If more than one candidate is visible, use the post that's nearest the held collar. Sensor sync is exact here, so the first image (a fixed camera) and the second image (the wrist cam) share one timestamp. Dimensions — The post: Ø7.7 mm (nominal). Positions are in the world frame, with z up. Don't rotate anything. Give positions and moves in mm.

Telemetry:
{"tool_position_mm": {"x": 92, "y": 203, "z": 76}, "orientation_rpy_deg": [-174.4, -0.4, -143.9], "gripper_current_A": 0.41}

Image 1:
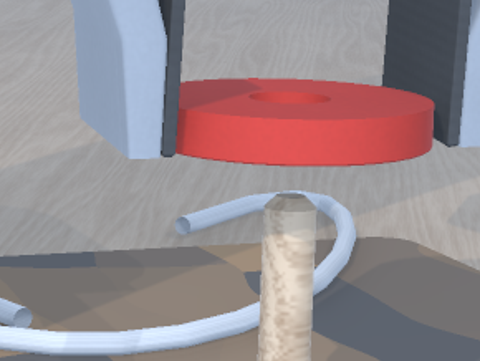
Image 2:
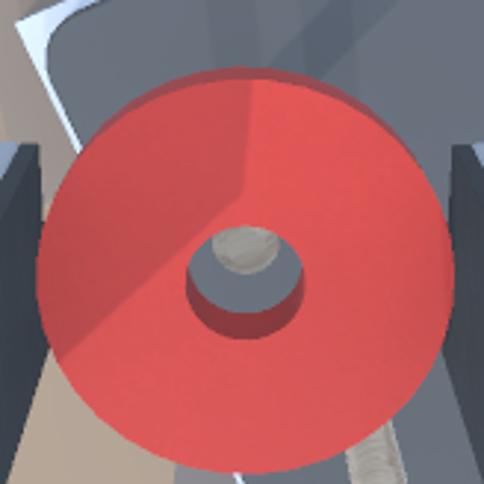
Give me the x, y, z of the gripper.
{"x": 92, "y": 203, "z": 76}

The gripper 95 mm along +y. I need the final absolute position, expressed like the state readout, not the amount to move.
{"x": 92, "y": 298, "z": 76}
